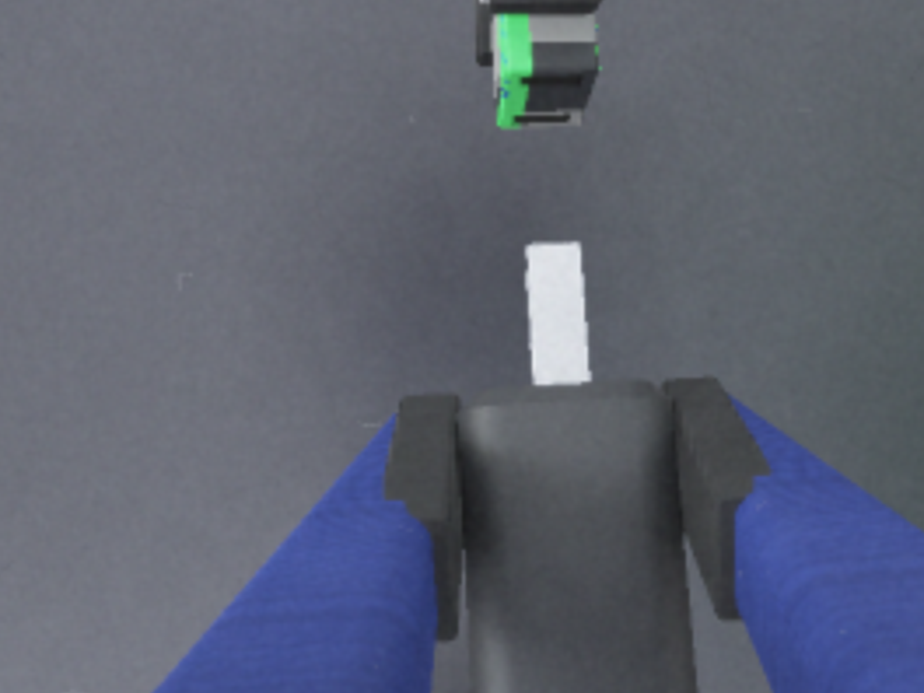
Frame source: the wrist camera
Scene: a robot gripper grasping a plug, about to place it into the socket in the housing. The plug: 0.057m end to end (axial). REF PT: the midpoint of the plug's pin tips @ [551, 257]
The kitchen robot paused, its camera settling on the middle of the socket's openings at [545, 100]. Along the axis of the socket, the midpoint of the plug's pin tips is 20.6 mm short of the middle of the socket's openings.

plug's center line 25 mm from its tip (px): [565, 457]
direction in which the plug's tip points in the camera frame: [-0.07, -0.97, 0.24]
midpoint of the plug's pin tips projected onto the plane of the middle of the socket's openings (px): [541, 103]
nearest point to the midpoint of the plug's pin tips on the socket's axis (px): [556, 255]
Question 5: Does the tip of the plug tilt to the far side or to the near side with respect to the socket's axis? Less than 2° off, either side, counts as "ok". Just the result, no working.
ok
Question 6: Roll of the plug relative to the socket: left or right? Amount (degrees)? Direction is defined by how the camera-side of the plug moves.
5° left
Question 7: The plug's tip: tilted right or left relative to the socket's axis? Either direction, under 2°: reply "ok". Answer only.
ok
